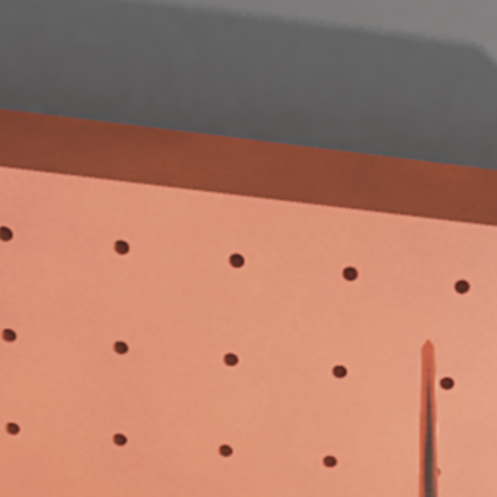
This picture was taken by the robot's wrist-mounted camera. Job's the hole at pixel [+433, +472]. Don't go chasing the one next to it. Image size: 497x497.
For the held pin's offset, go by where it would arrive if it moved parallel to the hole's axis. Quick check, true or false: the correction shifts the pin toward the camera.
False
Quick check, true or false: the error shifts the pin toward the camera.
True
